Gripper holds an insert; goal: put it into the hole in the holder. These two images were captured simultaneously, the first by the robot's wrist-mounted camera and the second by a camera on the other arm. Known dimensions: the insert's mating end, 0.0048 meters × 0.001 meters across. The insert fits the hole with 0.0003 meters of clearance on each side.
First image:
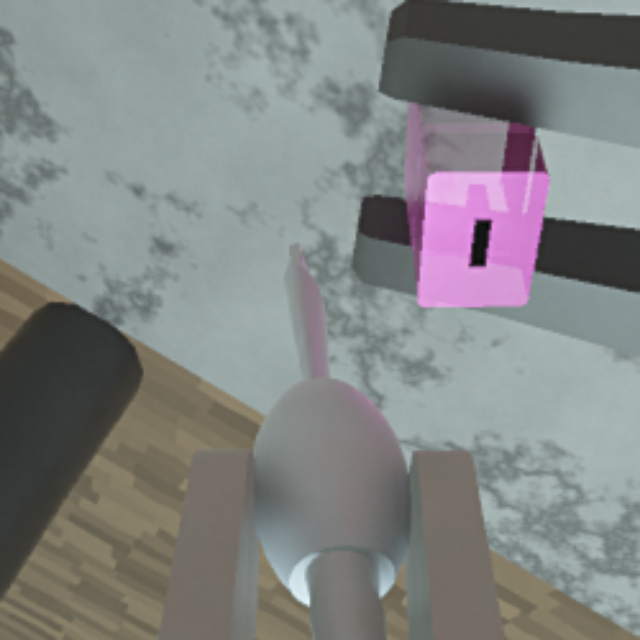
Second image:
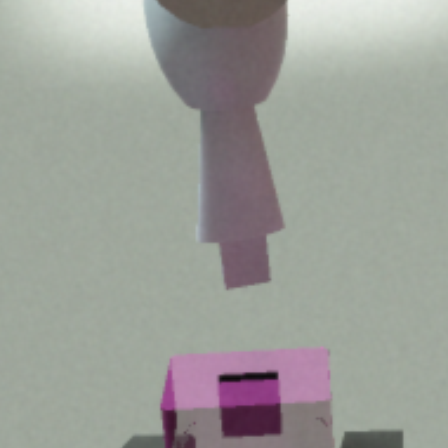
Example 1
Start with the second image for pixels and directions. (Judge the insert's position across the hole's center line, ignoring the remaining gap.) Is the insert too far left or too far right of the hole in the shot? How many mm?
Right, 1 mm
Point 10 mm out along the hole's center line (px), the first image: (492, 309)
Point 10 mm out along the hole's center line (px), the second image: (239, 276)
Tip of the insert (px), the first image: (300, 263)
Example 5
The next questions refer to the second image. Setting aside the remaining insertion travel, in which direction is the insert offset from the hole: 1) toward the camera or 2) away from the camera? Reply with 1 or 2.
2
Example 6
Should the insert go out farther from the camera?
No
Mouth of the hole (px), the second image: (248, 376)
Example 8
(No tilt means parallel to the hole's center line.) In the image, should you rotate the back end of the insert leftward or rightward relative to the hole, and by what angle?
Rightward, 2°
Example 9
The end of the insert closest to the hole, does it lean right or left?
It leans right.
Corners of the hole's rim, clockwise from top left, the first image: (474, 218), (492, 218), (485, 267), (468, 267)
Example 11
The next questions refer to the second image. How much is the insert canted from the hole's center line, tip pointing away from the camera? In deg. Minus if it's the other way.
5
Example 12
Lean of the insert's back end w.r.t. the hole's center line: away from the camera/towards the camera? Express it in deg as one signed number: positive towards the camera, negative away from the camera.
5
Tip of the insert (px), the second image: (247, 283)
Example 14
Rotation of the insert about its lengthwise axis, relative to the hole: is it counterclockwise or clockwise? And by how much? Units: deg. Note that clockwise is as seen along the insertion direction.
Counterclockwise, 14°
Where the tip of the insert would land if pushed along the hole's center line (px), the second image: (248, 302)
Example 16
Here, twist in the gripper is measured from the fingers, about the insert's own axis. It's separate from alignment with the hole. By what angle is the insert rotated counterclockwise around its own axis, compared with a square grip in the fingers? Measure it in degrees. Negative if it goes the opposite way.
14
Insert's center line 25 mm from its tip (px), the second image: (220, 46)
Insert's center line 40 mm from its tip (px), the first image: (347, 614)
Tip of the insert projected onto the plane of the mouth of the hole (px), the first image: (300, 249)
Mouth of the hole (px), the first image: (480, 243)
